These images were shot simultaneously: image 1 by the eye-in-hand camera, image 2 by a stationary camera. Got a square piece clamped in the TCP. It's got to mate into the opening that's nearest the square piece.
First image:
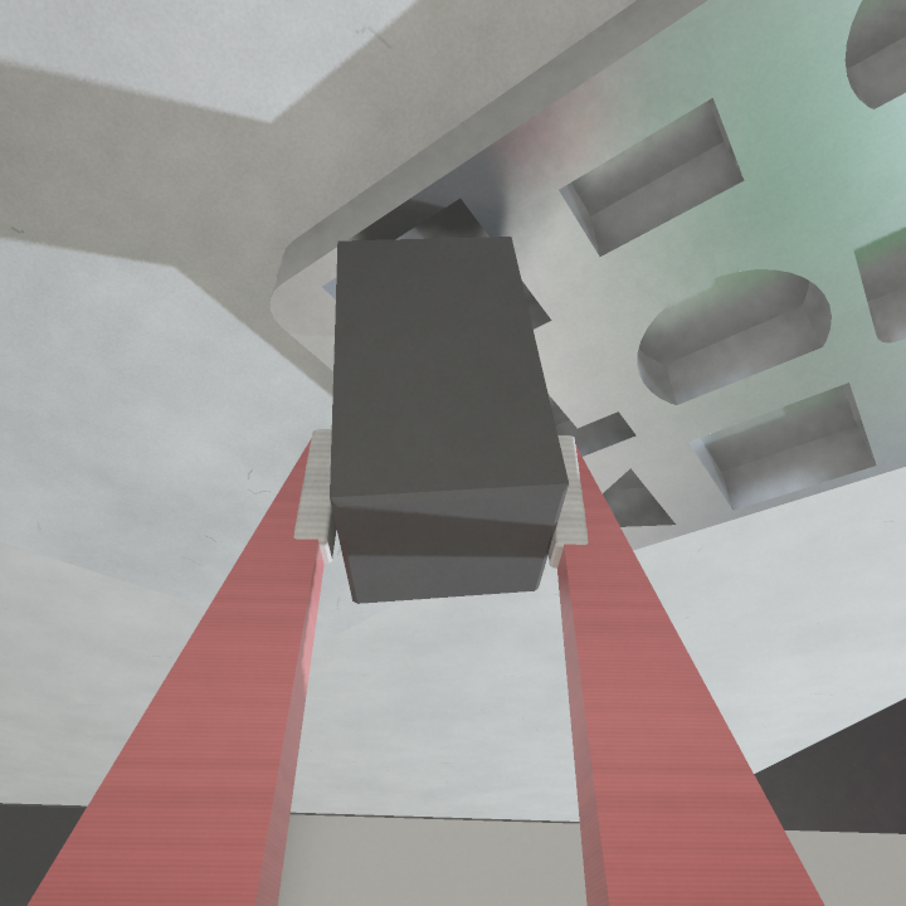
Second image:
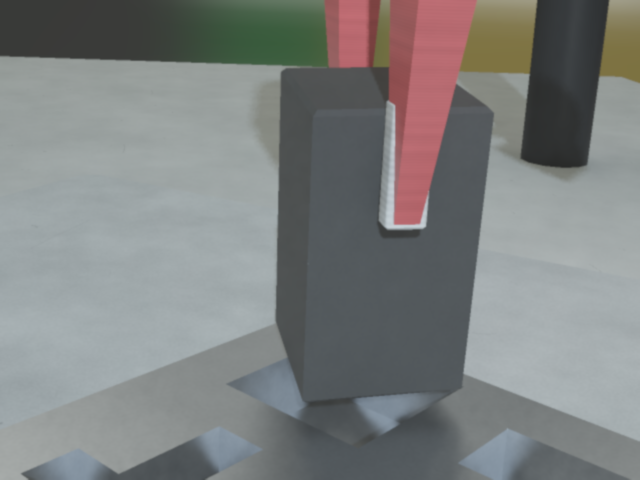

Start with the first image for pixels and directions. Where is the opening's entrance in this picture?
x=439, y=304

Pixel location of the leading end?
x=425, y=303

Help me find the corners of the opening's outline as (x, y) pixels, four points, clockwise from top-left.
x=321, y=286, x=460, y=198, x=551, y=320, x=423, y=384

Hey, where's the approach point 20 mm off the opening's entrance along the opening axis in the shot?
x=437, y=361

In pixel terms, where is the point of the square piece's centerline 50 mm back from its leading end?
x=442, y=481

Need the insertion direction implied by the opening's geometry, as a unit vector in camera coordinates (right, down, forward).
[0.00, -0.78, 0.63]

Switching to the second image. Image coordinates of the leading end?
x=363, y=356

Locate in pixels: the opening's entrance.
x=345, y=385

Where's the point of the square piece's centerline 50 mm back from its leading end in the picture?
x=376, y=155

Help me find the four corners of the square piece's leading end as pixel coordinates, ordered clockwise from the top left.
x=280, y=326, x=410, y=317, x=455, y=389, x=306, y=402

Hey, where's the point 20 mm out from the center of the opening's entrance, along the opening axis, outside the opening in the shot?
x=350, y=306

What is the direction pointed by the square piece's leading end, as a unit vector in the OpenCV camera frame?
[-0.04, 0.92, 0.40]

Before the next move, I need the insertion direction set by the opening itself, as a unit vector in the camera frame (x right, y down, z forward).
[-0.04, 0.95, 0.31]

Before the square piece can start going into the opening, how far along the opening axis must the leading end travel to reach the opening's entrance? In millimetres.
6 mm

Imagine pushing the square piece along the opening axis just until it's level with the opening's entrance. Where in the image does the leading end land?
x=361, y=378

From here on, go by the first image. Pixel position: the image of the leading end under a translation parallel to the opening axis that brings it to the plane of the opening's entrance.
x=426, y=287

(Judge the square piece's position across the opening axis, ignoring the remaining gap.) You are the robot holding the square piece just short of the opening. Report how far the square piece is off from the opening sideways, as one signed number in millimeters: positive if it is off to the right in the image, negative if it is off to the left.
-3 mm

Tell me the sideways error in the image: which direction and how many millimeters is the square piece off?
Left, 3 mm

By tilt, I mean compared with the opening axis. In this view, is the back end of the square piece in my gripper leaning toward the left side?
No

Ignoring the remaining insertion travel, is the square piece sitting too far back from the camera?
No.

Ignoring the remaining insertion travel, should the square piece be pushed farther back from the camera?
Yes.

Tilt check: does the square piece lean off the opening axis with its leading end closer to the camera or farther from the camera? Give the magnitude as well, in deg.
closer, 1°

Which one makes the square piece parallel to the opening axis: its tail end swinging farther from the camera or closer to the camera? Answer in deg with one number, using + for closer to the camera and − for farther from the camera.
1

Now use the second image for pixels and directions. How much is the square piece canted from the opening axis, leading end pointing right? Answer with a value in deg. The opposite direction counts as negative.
0

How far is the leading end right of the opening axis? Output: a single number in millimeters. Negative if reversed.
4
